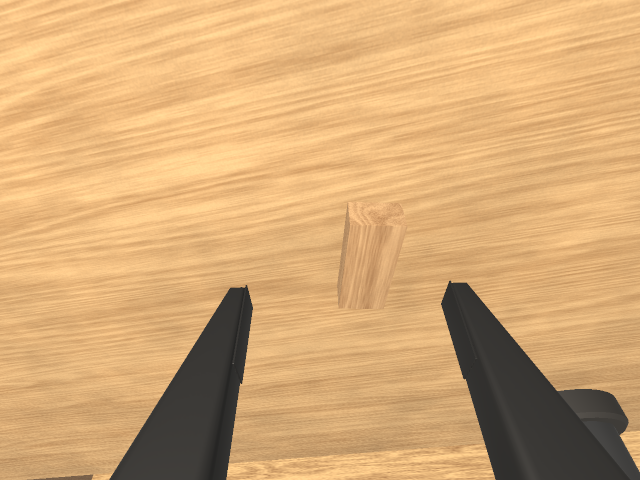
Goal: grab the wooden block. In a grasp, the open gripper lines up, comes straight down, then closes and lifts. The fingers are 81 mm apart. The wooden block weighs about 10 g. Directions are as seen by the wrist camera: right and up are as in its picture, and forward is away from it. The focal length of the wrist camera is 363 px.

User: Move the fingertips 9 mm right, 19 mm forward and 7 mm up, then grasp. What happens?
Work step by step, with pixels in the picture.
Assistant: Open fingertips: (276, 275) and (450, 271)
Their height above the table: 6 mm
Way in: clear.
The fingers overlap it by 8 mm from their tips.
Width at the pads: 22 mm
Once gripped, the pads press on it head-on.
Weight: about 10 g
Center of mass: (367, 260), 10 mm horizontally from the middle of where it's gripped
The pads can hold that.
Answer: It's held firmly, and lifts cleanly.
